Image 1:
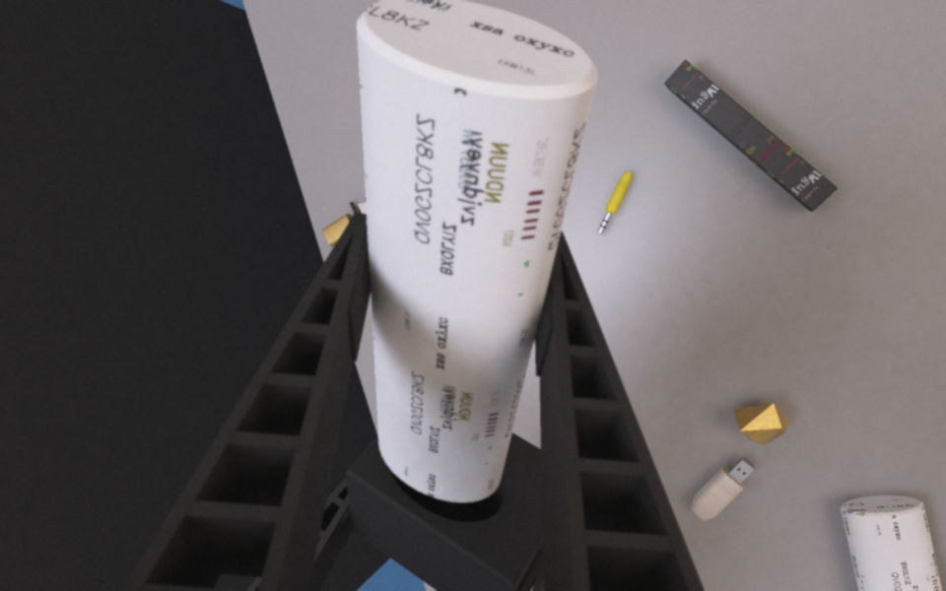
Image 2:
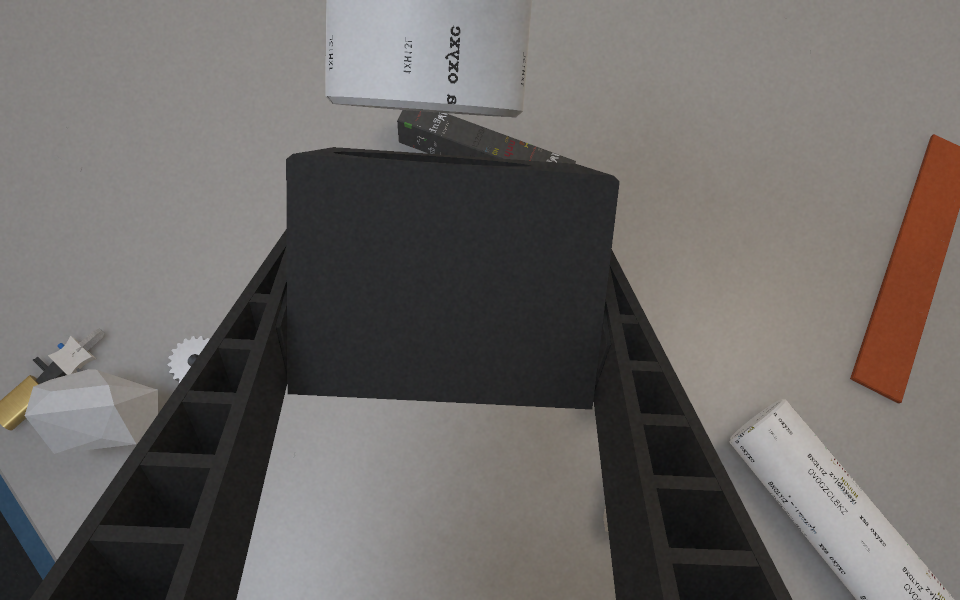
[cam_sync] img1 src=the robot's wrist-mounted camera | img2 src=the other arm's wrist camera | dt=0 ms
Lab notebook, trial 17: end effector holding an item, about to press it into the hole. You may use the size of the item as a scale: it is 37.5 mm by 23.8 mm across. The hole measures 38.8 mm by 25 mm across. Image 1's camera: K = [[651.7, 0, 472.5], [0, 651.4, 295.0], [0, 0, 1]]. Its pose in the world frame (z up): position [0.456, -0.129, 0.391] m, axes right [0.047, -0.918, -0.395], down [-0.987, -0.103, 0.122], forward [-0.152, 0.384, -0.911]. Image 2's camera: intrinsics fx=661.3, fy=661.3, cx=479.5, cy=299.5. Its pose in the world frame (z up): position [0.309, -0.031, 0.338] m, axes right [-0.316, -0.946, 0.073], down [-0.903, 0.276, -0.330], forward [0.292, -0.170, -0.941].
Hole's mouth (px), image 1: (445, 472)
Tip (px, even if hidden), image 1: (439, 458)
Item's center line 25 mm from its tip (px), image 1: (443, 411)
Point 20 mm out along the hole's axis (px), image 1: (448, 438)
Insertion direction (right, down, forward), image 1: [-0.08, 0.67, 0.74]
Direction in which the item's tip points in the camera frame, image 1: [-0.08, 0.67, 0.74]
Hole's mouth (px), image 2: (432, 158)
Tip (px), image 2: (425, 110)
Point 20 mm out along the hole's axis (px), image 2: (438, 50)
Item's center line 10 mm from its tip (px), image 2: (428, 55)
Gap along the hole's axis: 9.0 mm
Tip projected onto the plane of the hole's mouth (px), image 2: (423, 158)
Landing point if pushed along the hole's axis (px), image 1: (437, 473)
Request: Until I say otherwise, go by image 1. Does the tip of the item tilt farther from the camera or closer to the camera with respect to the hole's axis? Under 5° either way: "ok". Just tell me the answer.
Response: ok
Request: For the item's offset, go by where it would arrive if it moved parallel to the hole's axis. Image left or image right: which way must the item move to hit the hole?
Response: Image right
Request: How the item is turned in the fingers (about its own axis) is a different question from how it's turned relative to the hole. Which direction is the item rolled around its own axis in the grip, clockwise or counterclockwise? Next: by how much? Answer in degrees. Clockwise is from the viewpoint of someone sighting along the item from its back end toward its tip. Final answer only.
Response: 24° clockwise
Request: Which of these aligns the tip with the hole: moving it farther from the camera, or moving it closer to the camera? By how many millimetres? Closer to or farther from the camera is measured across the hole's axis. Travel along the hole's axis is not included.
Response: 0.3 mm farther
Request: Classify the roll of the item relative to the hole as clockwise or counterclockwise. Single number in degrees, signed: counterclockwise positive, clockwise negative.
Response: 6
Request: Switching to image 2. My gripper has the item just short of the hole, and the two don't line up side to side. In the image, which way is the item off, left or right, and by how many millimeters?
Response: Left, 1.8 mm
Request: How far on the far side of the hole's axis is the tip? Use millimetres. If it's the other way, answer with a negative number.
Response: -1.2
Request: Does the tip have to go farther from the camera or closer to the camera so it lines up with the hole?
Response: Farther
